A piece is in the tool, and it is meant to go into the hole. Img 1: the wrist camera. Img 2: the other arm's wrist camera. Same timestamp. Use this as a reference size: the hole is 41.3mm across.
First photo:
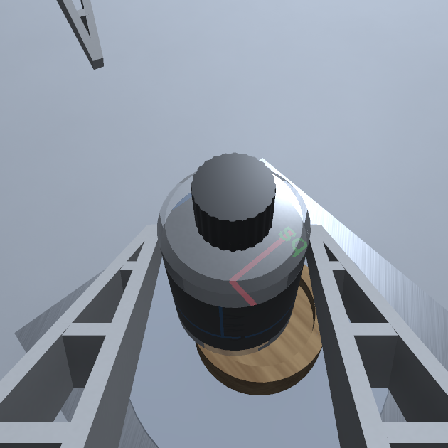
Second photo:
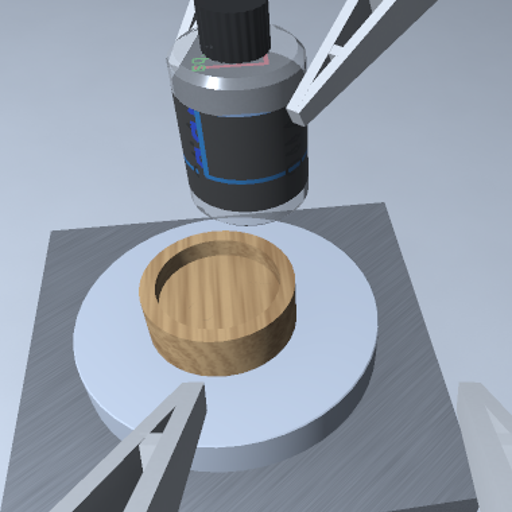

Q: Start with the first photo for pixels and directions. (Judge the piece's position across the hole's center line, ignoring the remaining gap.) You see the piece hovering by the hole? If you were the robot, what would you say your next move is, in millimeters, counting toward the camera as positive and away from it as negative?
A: -10.9 mm
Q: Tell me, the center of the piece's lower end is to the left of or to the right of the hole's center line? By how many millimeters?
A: 8.3 mm left
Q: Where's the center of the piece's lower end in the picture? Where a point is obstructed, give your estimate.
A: (234, 298)
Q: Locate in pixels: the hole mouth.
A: (259, 308)
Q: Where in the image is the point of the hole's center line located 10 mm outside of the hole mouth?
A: (260, 297)
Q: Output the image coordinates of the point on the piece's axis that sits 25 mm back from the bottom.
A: (234, 259)
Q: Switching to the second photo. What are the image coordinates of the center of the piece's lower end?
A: (250, 192)
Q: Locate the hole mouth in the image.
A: (218, 282)
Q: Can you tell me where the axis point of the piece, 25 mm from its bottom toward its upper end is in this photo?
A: (243, 118)
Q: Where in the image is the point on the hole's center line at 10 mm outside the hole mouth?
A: (214, 260)
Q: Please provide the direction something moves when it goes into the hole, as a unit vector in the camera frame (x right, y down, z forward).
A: [-0.03, 0.66, 0.75]
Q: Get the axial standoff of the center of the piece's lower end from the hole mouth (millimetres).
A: 34.2
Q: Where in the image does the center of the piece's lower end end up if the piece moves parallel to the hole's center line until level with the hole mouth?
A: (258, 273)
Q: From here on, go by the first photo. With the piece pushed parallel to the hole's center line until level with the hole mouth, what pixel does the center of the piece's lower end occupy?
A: (236, 337)
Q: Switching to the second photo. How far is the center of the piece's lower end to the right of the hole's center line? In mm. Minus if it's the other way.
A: 13.6
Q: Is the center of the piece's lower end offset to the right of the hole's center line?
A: Yes
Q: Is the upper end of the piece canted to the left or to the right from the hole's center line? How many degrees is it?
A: 0°
